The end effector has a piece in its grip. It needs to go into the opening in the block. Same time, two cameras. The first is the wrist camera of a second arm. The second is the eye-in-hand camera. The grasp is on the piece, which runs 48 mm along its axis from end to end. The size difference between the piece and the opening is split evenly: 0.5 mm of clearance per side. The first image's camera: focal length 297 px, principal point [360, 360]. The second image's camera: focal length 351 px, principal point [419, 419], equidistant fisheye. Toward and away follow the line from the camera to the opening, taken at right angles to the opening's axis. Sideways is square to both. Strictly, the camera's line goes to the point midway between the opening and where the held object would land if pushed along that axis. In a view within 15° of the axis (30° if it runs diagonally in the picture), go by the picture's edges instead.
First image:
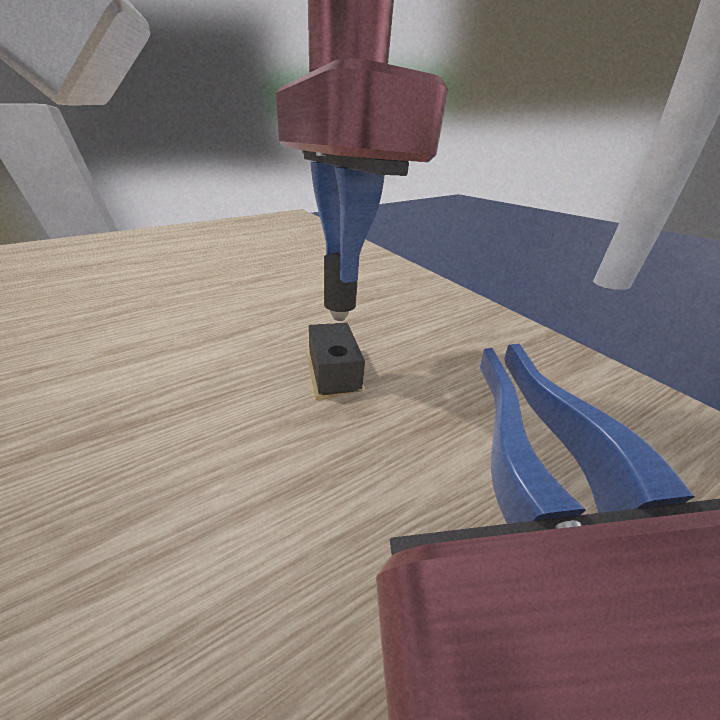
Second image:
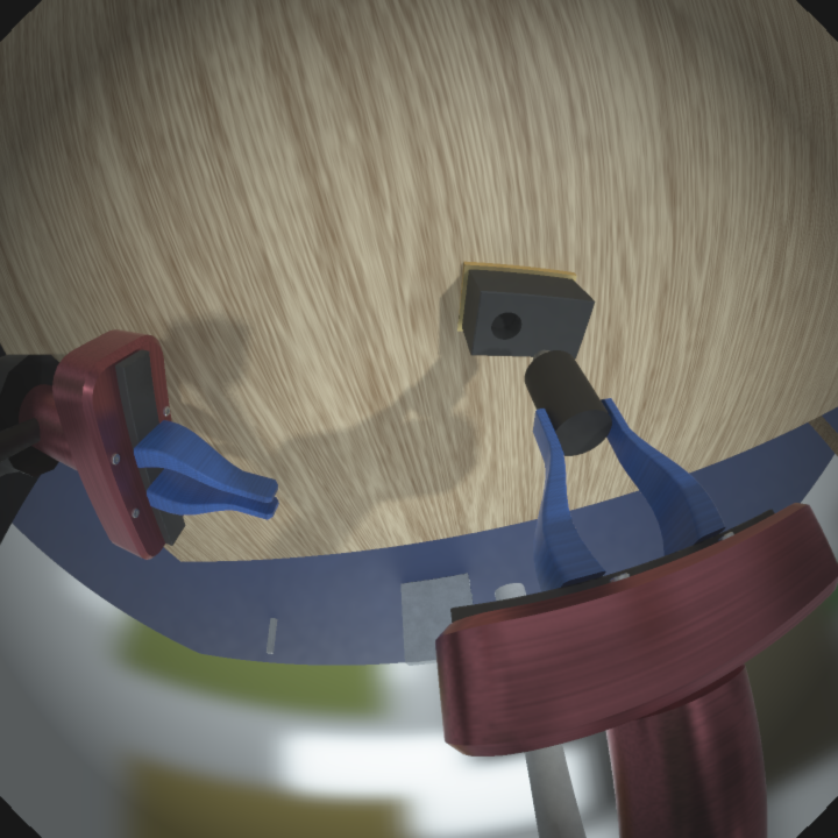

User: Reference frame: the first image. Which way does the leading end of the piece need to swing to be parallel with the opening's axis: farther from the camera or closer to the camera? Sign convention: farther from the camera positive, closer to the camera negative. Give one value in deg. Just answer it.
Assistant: 0

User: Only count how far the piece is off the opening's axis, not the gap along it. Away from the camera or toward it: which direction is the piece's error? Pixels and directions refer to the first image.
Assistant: Away from the camera.

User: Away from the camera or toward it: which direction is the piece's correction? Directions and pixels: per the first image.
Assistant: Toward the camera.
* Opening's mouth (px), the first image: [337, 350]
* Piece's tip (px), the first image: [339, 318]
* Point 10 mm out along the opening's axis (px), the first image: [338, 340]
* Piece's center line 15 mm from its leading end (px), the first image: [340, 300]
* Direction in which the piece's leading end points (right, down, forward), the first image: [-0.07, 0.81, 0.58]
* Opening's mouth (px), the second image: [506, 326]
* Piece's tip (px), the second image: [542, 358]
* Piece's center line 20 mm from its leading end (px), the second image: [557, 386]
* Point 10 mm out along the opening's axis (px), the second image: [512, 336]
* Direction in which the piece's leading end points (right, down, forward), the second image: [-0.07, -0.70, 0.71]
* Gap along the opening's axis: 23.3 mm
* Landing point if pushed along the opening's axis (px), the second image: [527, 332]
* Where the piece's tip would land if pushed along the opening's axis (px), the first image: [338, 342]

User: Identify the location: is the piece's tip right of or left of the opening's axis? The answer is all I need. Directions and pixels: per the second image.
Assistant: Right

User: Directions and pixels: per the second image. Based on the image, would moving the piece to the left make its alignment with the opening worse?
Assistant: No
